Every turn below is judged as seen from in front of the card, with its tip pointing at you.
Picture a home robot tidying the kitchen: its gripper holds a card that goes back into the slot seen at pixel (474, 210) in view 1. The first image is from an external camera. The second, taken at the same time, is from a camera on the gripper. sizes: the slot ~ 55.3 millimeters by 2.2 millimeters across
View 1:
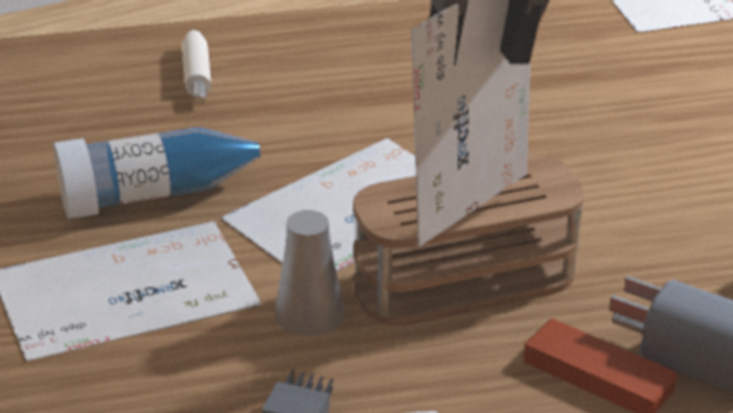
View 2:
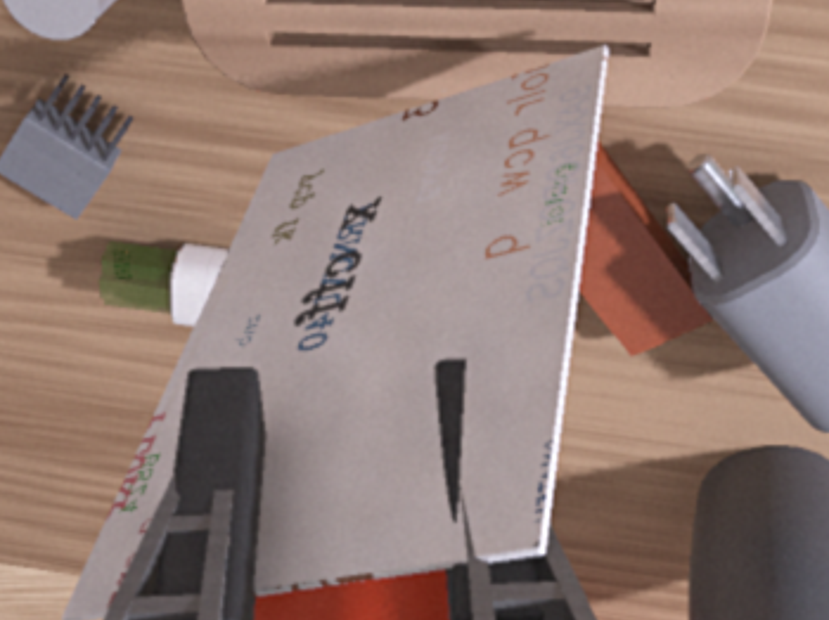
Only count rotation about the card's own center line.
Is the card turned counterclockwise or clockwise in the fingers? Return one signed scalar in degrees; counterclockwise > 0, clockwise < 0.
-25
